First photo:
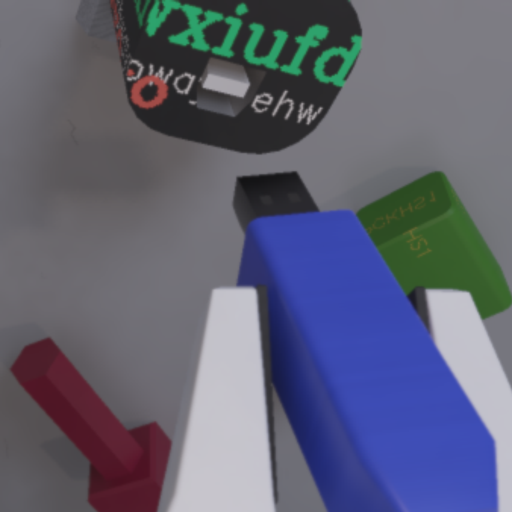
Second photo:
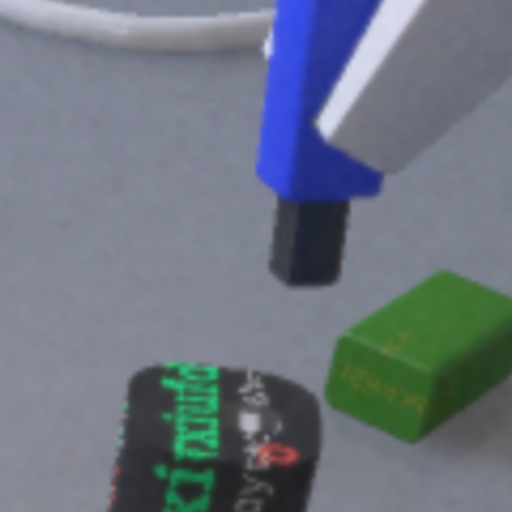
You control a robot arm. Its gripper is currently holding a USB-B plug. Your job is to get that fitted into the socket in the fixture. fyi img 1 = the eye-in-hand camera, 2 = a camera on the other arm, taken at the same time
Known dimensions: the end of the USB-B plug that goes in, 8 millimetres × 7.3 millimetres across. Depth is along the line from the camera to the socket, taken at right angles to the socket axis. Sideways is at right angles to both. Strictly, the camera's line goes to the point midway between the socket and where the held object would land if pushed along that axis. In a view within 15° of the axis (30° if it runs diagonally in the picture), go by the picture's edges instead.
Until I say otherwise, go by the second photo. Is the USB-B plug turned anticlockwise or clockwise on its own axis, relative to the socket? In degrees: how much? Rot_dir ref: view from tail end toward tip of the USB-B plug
Anticlockwise, 17°
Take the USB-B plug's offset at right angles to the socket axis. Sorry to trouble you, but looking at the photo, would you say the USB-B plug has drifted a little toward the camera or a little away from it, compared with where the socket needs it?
away
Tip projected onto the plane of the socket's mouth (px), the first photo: [235, 113]
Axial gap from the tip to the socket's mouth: 19.0 mm
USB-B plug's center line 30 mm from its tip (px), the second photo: [336, 42]
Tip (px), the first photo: [261, 196]
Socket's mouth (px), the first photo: [227, 88]
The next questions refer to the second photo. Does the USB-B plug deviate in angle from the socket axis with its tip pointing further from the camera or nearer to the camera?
Nearer
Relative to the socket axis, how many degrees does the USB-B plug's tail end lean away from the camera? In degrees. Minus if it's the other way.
+4
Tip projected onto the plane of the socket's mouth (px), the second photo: [275, 411]
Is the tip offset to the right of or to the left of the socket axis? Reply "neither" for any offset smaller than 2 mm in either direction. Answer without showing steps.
Right
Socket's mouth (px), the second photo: [251, 417]
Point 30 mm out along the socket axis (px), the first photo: [271, 228]
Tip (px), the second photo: [304, 279]
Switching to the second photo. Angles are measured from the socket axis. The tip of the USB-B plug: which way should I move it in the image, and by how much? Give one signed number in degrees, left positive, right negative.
5°
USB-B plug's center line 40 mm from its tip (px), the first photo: [382, 428]
